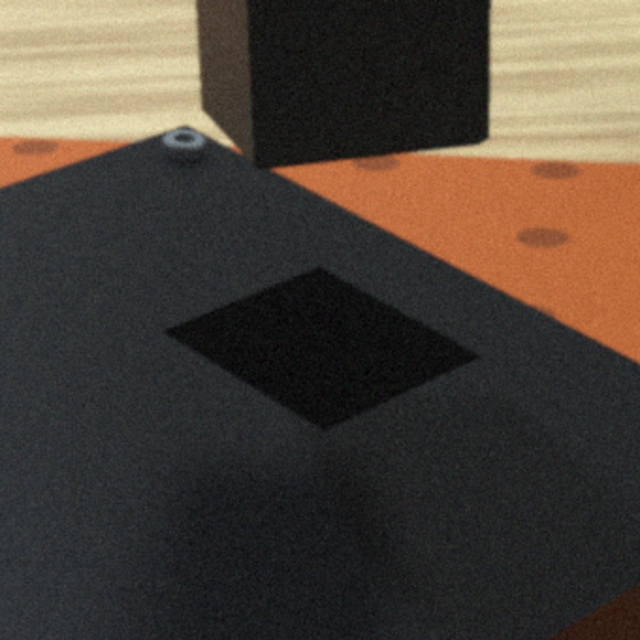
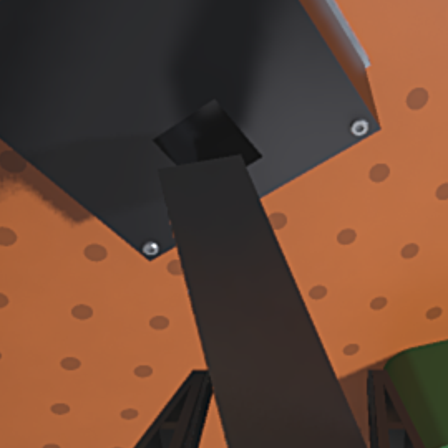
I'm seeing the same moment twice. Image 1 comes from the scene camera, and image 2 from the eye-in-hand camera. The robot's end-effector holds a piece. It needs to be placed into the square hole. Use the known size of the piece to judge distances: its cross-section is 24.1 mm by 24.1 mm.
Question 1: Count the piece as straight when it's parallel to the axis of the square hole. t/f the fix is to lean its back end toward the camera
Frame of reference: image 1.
true

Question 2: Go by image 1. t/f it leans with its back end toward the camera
false

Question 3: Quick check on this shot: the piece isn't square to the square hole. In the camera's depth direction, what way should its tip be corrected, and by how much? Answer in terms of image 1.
Away from the camera, 10°

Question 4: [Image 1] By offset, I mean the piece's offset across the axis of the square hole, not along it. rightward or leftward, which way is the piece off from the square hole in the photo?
leftward

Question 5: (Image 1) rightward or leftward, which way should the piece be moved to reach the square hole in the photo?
rightward

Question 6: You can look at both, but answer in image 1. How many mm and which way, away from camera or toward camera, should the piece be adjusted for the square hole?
1 mm away from the camera.

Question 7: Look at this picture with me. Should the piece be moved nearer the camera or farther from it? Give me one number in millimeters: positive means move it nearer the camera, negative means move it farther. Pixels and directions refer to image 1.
-1 mm

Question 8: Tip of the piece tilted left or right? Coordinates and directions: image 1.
Right
